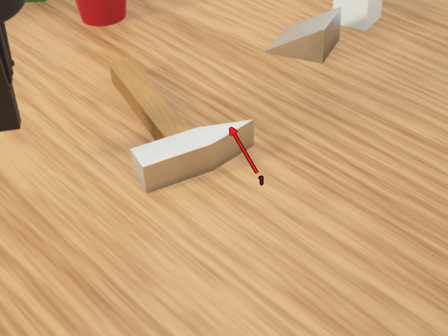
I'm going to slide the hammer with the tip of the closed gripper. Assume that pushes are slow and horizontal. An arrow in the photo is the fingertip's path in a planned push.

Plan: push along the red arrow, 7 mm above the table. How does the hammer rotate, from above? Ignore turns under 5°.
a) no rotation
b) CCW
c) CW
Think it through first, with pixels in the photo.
The push goes from (256, 172) to (231, 128).
In the photo, it goes mostly up.
The center of mass is at (182, 150). Projected to the push's height, it's at (183, 157).
The push's line passes right of the center of mass.
Pushing up, right of the center of mass, turns it counterclockwise.
Answer: b
